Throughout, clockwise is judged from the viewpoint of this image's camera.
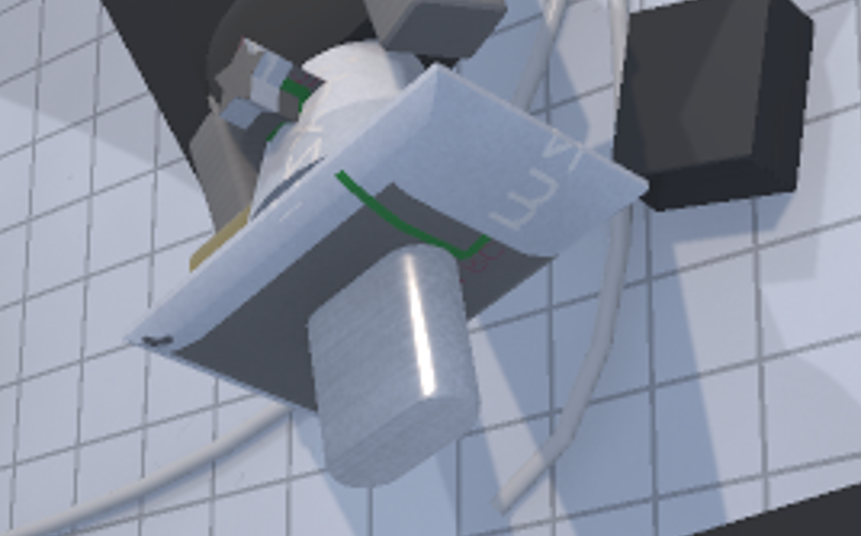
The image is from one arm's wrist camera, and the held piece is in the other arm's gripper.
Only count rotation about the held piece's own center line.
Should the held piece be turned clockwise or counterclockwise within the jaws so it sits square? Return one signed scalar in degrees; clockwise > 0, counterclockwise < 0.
-14.2
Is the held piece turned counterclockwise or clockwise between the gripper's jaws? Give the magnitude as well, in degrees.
clockwise, 14.2°
